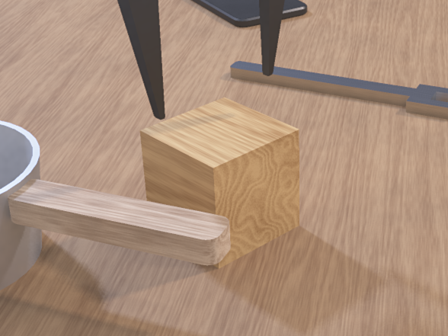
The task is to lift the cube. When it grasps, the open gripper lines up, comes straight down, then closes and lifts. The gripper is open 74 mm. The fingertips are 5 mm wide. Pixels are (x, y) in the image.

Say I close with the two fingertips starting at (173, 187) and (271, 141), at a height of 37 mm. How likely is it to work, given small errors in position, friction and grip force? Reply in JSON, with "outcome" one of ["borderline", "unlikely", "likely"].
{"outcome": "borderline"}
